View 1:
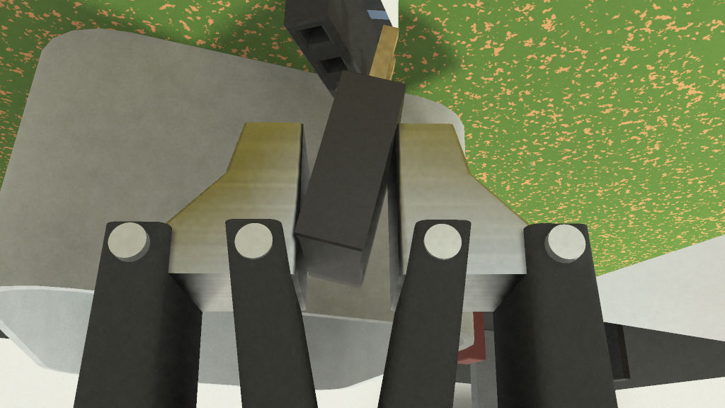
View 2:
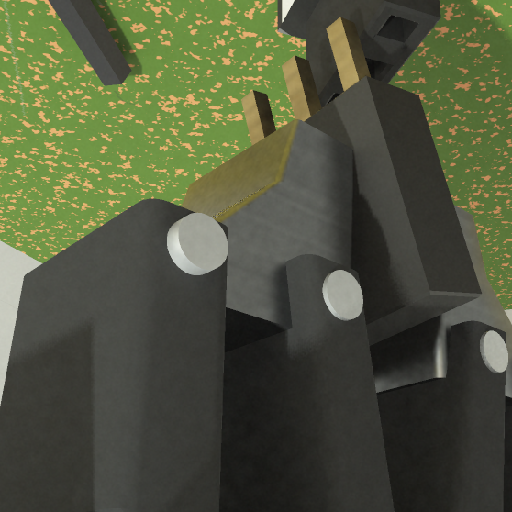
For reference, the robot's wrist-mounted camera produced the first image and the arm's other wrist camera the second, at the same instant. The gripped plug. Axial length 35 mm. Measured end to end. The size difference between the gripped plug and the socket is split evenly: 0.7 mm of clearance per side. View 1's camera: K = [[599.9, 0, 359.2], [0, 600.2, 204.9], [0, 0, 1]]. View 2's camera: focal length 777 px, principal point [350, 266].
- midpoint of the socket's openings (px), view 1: [333, 67]
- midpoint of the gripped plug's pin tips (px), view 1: [388, 60]
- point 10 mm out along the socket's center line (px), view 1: [331, 118]
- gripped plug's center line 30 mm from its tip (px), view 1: [340, 232]
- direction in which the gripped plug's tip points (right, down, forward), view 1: [0.25, -0.92, 0.31]
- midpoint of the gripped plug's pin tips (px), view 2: [295, 63]
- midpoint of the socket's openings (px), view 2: [368, 71]
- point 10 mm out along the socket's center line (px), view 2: [372, 138]
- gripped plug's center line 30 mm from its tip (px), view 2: [356, 292]
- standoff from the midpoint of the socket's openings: 1.2 mm
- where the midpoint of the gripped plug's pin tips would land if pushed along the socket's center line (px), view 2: [295, 55]
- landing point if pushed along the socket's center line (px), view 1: [388, 54]
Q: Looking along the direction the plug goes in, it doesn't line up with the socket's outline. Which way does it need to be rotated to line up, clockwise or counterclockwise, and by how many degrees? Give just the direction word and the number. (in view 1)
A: counterclockwise 21
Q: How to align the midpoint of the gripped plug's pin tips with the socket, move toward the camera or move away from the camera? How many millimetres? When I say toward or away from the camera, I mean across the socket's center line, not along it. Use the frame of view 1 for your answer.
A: away, 3.9 mm
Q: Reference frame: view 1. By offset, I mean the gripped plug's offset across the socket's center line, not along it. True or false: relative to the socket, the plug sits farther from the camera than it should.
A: False
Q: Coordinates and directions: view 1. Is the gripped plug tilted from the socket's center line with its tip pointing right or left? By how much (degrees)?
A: right, 13°
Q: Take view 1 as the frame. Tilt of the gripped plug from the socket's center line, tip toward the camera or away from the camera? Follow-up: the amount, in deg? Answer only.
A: toward, 5°
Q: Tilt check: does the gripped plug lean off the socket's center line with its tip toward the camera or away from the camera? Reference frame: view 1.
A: toward
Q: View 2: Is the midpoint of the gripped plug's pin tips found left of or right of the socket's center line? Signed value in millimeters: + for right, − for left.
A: -9.1
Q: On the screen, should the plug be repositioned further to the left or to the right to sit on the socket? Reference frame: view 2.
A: It should be repositioned further to the right.
